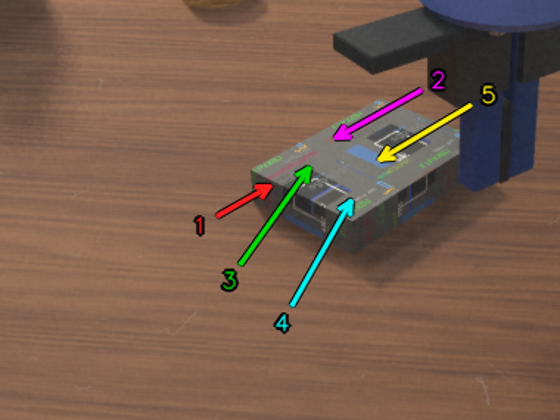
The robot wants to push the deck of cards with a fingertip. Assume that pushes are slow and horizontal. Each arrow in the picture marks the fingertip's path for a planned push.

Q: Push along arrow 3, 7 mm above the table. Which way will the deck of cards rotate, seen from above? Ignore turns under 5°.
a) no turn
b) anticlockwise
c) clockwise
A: c
